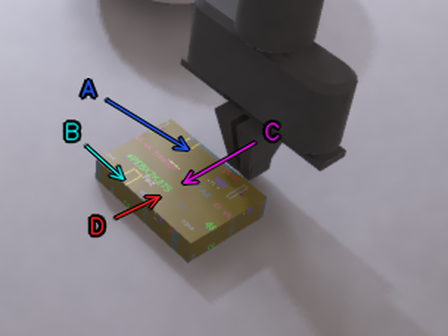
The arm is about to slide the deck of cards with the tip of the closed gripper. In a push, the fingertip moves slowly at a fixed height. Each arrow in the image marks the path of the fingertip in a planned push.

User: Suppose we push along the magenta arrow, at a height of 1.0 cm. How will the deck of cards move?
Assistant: It slides along with almost no turn.

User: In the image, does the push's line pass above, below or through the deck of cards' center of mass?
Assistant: Through it

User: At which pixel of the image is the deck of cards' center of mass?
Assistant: [179, 187]

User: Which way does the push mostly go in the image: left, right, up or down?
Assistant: left

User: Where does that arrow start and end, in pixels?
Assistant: From [254, 142] to [184, 182]
